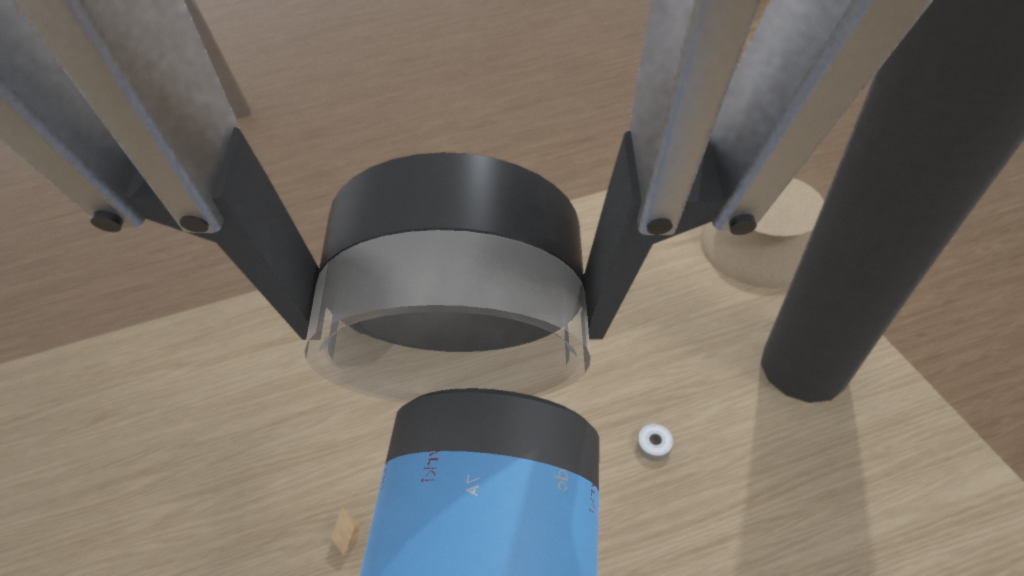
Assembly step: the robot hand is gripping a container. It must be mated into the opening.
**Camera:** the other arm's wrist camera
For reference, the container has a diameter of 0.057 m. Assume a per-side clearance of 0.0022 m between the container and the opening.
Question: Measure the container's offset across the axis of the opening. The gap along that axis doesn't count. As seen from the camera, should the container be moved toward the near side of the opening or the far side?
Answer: near

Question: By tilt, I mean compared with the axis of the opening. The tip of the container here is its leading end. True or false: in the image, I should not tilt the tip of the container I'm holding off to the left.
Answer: False

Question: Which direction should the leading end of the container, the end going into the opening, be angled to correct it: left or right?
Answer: left

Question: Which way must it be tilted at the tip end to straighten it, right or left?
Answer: left

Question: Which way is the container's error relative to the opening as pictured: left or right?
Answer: Right

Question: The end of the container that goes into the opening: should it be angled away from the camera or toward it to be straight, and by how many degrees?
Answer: Toward the camera, 5°

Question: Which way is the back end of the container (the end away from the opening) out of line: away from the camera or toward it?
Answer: Toward it

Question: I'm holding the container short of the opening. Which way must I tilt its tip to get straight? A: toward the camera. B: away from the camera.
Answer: A
